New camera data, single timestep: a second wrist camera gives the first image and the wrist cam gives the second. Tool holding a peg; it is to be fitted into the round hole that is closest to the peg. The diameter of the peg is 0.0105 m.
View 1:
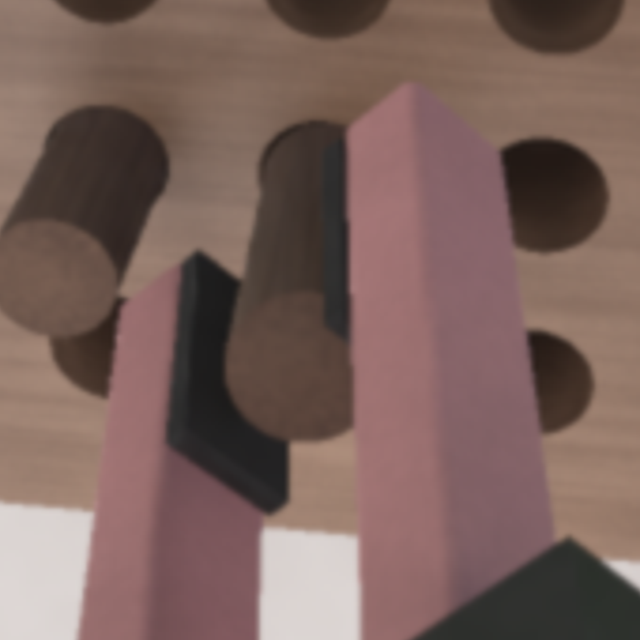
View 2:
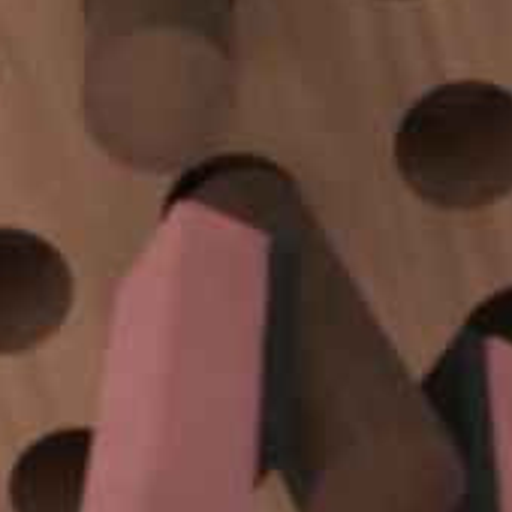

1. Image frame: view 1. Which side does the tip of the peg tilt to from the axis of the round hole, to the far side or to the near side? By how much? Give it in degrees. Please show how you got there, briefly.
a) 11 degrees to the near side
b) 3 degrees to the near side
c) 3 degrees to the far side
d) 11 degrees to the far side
If it were straight, the peg would be seen about 31° from end-on
It's seen about 20° from end-on
Its tail end leans 31 - 20 = 11° to the near side, so its tip points to the far side
So: d
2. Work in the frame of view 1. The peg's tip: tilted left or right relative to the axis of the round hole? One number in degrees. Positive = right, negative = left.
-3
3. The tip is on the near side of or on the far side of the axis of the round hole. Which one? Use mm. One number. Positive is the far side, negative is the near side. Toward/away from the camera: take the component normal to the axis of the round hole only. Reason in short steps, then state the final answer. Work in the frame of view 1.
View 1: tip at [325, 181], round hole at [322, 179]
View 2: tip at [242, 229], round hole at [234, 218]
Let g be the gap along the axis, d the offset away from view 1's camera, and s the offset to the right in view 1
s ≈ 0.4 mm
In view 1 it looks 0.2 mm out along the axis: 0.52 g + 0.85 d = 0.2
In view 2 it looks 0.6 mm across the axis (right is positive): -1.0 d + 0.02 s = 0.6
Solving: g = 1.4 mm, d = -0.6 mm
So: -0.6
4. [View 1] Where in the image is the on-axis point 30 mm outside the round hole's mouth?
[266, 401]
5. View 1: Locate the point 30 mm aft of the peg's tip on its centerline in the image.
[308, 334]
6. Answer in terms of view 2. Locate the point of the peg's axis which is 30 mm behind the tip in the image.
[362, 454]
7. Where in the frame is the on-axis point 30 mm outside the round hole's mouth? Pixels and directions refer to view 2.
[255, 441]
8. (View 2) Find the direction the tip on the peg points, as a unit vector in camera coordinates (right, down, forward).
[-0.33, -0.32, 0.89]
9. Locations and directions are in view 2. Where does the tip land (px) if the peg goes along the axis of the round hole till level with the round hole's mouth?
[241, 221]
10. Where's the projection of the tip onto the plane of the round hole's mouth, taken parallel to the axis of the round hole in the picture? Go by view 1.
[327, 174]
